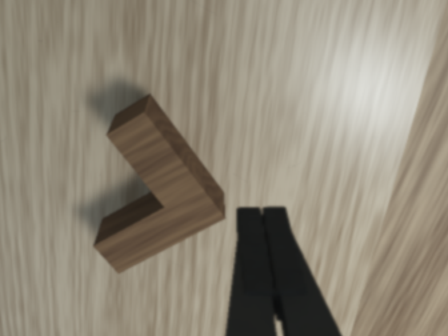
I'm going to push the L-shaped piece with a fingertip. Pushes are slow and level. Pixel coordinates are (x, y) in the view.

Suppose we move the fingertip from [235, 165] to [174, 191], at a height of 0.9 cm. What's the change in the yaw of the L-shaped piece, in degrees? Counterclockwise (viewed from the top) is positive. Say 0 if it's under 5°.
-14
